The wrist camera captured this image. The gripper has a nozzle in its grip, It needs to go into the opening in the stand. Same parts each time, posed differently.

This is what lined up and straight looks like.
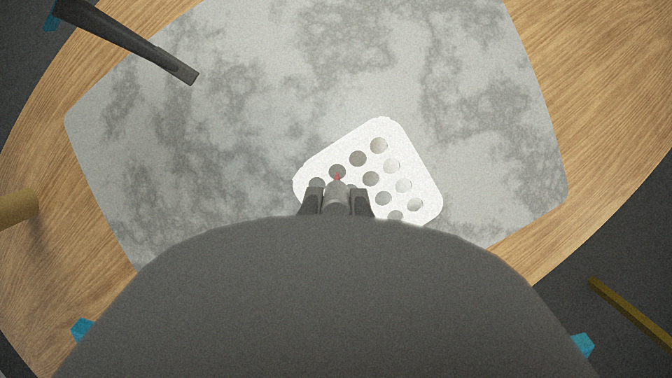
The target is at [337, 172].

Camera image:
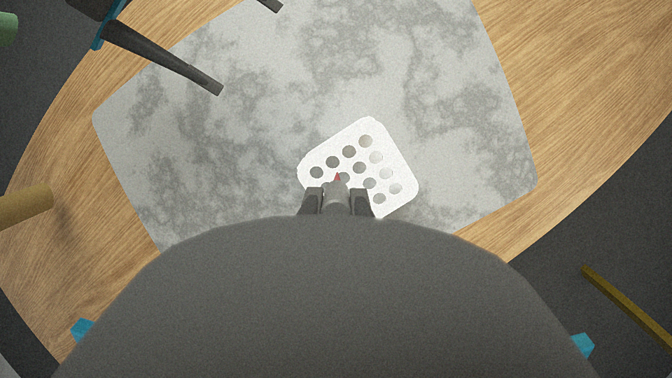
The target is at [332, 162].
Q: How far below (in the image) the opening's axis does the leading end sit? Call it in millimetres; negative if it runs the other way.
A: -4.3
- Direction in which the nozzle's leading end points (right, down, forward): [0.00, -0.21, 0.98]
